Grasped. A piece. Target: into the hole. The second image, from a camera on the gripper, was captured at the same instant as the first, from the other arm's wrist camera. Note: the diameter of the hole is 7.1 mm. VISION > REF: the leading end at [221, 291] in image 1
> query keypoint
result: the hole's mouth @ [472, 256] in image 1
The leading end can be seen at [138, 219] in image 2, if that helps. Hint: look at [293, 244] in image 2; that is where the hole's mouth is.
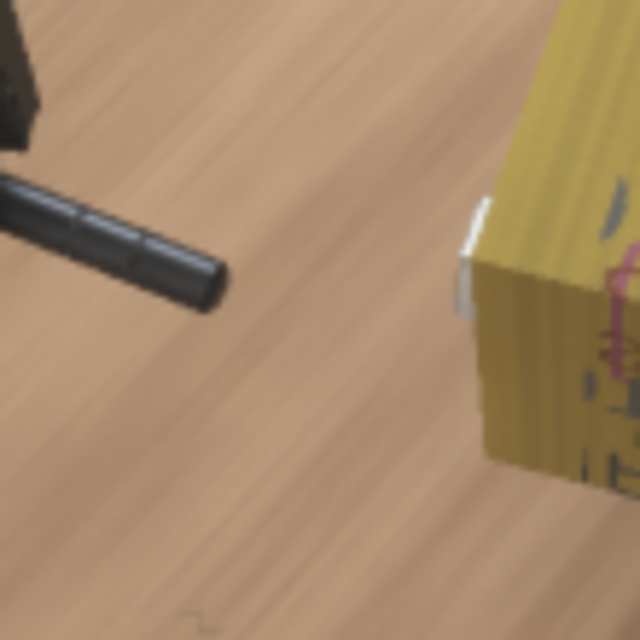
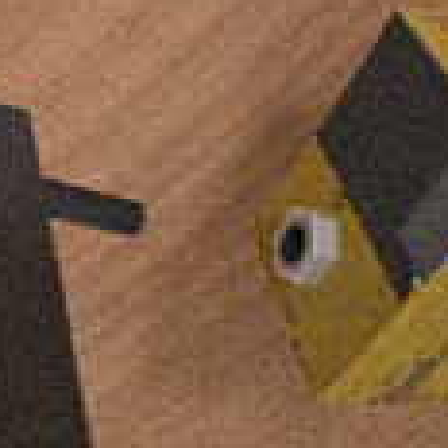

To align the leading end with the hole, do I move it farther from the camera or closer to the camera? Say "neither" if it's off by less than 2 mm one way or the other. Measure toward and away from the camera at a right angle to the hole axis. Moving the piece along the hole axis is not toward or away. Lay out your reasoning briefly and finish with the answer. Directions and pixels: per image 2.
Image 2: leading end at [138, 219], hole at [293, 244]
Image 1: leading end at [221, 291], hole at [472, 256]
Let g be the gap along the axis, d the offset away from image 2's camera, and s the offset downward in image 2
s ≈ 0.8 mm
In image 2 it looks 27.6 mm out along the axis: 0.8 g + 0.6 d = 27.6
In image 1 it looks 10.3 mm across the axis (down is positive): 0.94 d + 0.35 s = 10.3
Solving: g = 26.5 mm, d = 10.7 mm
Final answer: Closer
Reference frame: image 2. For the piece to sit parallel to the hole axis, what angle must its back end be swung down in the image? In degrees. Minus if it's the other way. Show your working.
Leading end at [138, 219]
10 mm back along its center line: [91, 208]
If it were straight, that would be at [87, 209]
The difference has a component of 1.4 px up in the image
At about 5.82 px/mm, that's 1.4 / 5.82 = 0.2 mm
Its back end leans asin(0.2 / 10) = 1° that way, so its leading end points down in the image
Final answer: 1
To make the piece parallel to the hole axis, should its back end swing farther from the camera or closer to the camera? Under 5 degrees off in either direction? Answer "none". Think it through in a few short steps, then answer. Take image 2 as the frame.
Leading end at [138, 219]
10 mm back along its center line: [91, 208]
If it were straight, that would be at [87, 209]
The difference has a component of 3.0 px closer to the camera
At about 2.27 px/mm, that's 3.0 / 2.27 = 1.3 mm
Its back end leans asin(1.3 / 10) = 7° that way, so its leading end points farther from the camera
Final answer: Farther
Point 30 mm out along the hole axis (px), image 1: [206, 189]
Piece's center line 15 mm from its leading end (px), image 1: [97, 240]
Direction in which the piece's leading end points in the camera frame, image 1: [0.92, 0.37, -0.12]
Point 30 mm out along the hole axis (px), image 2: [149, 217]
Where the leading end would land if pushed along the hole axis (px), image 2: [259, 243]
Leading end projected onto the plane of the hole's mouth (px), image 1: [453, 351]
